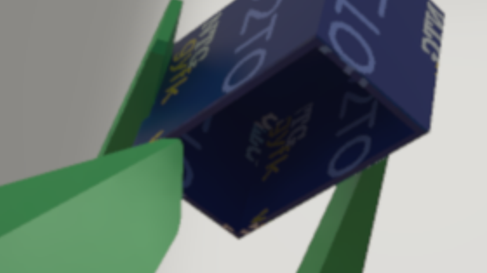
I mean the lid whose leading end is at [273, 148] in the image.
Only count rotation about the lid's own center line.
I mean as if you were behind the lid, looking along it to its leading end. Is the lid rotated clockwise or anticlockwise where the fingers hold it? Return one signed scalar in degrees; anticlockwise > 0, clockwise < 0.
30
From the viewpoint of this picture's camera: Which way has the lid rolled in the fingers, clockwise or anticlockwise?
Clockwise
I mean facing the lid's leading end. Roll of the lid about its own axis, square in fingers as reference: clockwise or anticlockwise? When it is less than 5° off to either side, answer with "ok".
Clockwise
